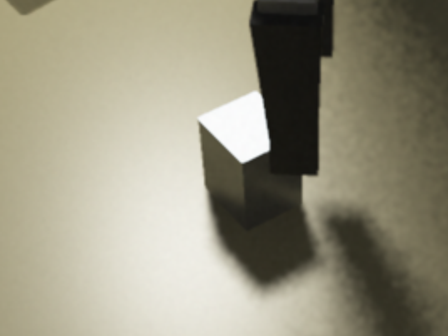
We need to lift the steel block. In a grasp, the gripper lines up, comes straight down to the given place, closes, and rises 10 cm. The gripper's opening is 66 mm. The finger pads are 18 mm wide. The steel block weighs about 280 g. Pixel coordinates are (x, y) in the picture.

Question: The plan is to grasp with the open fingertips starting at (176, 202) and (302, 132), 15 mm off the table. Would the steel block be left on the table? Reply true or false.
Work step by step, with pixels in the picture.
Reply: Way in: clear.
The fingers overlap it by 24 mm from their tips.
Width at the pads: 28 mm
Once gripped, the pads press on it head-on.
Weight: about 280 g
Center of mass: (251, 161), 4 mm horizontally from the middle of where it's gripped
The pads can hold that.
Answer: false
